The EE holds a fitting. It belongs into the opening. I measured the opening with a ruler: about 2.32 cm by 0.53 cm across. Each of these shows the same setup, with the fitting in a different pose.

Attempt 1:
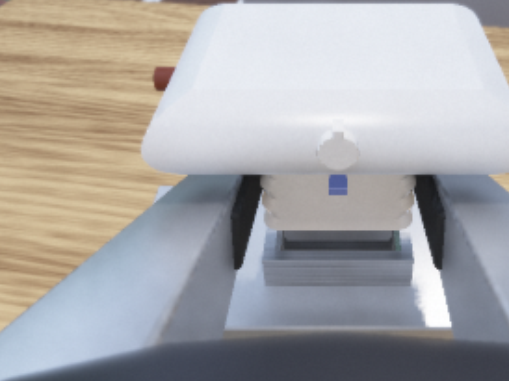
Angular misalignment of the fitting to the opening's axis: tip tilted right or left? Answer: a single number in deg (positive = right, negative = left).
0
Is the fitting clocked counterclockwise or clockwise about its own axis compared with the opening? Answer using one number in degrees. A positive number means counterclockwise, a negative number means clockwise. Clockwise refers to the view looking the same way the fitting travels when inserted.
0
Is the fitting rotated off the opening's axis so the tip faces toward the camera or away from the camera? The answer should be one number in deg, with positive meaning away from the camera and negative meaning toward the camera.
0
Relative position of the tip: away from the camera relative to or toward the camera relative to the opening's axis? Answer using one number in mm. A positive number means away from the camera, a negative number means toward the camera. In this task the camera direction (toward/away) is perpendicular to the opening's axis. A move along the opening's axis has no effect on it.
0.0

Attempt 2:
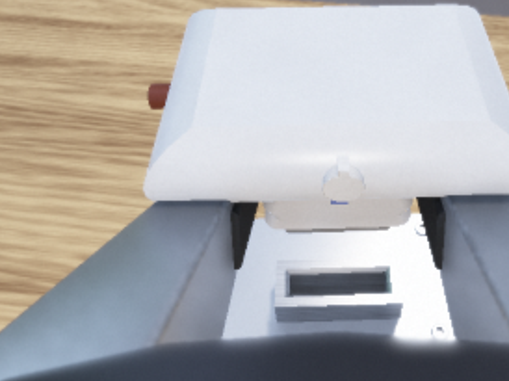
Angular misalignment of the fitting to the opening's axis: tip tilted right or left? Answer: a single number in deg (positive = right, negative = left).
0
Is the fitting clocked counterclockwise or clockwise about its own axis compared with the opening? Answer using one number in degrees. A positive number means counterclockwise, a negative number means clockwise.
0
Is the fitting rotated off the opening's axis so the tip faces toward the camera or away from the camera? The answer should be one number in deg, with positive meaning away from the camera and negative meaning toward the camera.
0
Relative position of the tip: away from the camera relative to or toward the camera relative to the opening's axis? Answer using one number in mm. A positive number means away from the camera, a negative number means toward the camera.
-0.5

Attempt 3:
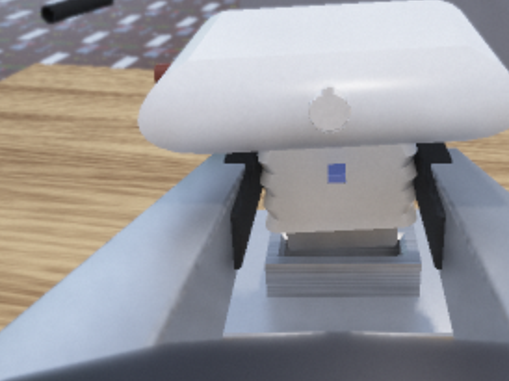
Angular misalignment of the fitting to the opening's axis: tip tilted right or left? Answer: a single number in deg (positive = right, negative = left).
3
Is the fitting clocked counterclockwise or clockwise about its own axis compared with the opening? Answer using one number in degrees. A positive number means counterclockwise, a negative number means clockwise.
0
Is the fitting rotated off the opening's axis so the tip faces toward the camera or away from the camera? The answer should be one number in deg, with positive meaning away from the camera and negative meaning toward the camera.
0
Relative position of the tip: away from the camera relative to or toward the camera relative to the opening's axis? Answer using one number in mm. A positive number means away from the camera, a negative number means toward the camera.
-0.5

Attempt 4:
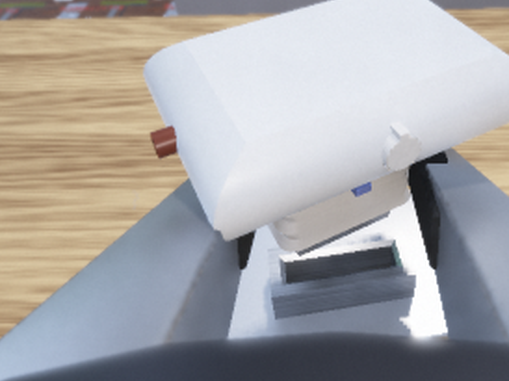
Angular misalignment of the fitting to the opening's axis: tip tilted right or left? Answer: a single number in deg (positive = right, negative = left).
0
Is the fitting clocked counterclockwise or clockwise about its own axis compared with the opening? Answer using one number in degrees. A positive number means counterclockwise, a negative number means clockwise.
19
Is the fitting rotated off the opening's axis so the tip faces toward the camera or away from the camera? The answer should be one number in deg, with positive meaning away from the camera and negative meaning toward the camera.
0
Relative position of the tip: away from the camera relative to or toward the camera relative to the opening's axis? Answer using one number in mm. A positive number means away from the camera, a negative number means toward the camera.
2.2

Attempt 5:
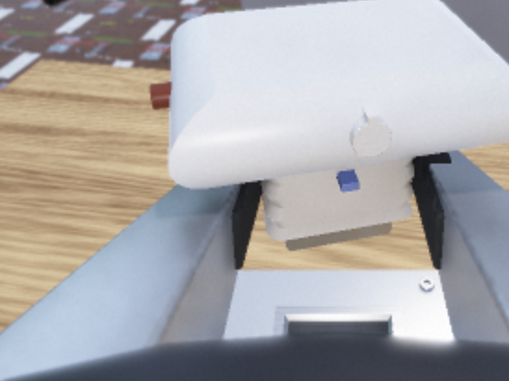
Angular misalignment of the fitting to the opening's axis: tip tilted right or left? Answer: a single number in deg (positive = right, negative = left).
0
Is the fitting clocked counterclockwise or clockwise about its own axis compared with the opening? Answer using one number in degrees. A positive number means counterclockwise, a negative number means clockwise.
14
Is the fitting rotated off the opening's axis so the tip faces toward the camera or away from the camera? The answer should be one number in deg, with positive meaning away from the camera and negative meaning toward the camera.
0
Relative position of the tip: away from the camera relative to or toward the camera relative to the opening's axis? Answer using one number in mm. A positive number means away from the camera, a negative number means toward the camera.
-0.2
